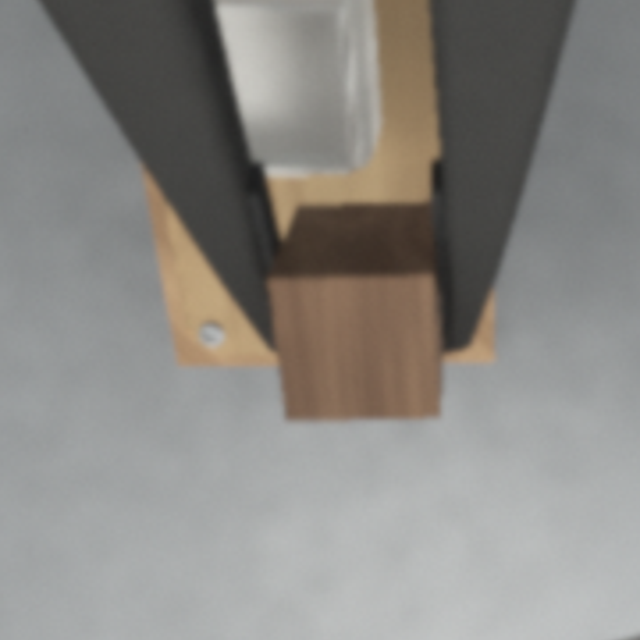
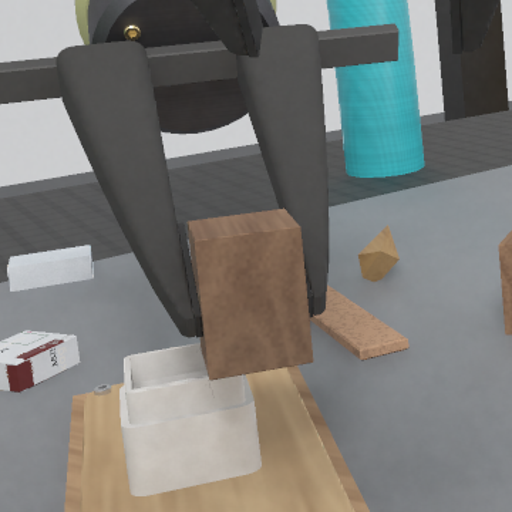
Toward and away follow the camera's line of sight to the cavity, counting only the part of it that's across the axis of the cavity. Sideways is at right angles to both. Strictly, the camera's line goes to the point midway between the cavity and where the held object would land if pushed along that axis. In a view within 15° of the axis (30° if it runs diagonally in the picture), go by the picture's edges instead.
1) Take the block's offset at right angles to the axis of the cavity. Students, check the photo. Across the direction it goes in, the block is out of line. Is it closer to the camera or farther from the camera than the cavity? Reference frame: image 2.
Closer
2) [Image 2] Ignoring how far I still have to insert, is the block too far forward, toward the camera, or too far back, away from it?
It's too far forward.
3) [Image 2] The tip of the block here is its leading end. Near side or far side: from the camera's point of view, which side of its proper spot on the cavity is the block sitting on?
Near side
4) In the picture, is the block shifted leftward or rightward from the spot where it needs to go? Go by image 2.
It's shifted rightward.
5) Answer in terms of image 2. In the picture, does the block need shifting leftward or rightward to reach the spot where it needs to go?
It needs shifting leftward.
